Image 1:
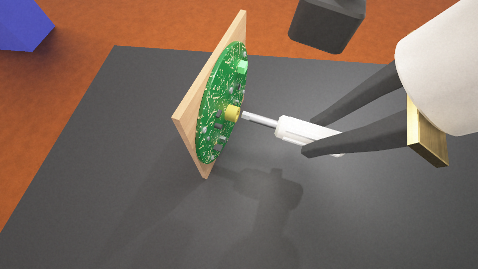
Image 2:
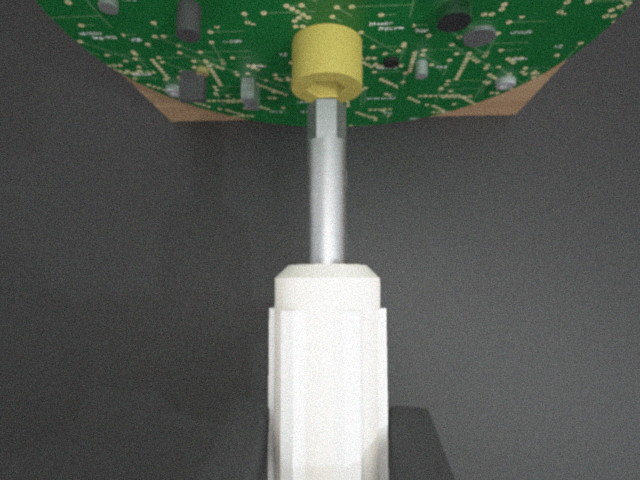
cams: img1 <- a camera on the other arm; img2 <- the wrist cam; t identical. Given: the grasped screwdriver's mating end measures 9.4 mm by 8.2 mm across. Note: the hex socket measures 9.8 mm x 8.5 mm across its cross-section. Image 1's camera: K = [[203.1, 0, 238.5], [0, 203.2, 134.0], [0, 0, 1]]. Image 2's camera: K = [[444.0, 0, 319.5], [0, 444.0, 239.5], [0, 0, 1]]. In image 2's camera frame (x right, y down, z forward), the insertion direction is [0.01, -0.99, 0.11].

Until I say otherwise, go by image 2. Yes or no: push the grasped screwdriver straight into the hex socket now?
No. Shift the grasped screwdriver 4 mm farther from the camera. Then push it straight in.
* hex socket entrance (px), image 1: (237, 115)
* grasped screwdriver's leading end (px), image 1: (242, 114)
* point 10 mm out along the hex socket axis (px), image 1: (245, 117)
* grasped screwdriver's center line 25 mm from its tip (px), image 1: (263, 121)
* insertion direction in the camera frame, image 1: [-0.94, -0.31, 0.17]
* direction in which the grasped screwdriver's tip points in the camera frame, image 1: [-0.94, -0.31, 0.15]
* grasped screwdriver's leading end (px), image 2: (326, 103)
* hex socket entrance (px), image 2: (326, 89)
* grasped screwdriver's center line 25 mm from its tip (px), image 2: (326, 203)
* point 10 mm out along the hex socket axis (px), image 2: (326, 126)
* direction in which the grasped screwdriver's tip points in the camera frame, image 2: [0.00, -1.00, 0.10]
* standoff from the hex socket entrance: 5 mm
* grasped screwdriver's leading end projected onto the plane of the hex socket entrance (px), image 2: (326, 82)
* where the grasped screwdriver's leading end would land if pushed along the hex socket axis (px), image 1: (237, 112)
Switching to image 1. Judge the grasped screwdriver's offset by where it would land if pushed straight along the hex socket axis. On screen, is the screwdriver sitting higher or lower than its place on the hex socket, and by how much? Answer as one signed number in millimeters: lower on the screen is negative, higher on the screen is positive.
+2 mm
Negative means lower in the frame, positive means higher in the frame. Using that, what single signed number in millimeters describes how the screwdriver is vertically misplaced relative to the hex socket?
+2 mm
